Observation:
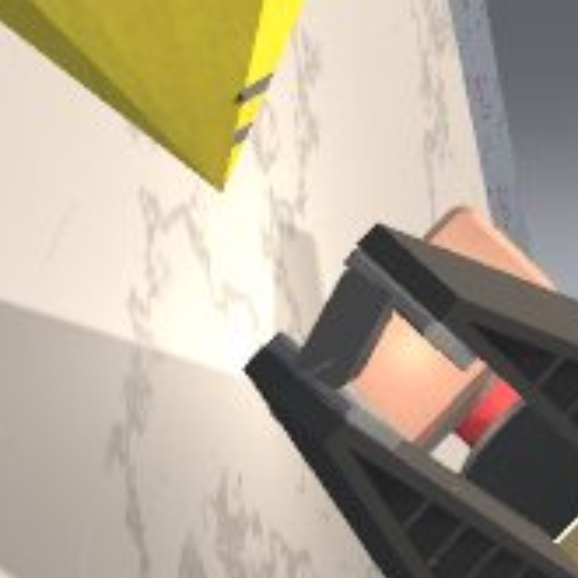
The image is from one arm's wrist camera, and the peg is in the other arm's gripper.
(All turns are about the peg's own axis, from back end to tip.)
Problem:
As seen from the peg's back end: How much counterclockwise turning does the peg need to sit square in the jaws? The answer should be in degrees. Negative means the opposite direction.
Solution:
14
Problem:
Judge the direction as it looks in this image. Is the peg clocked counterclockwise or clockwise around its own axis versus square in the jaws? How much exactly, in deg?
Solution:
counterclockwise, 14°
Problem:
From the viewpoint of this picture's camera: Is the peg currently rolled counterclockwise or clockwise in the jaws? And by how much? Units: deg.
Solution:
counterclockwise, 14°
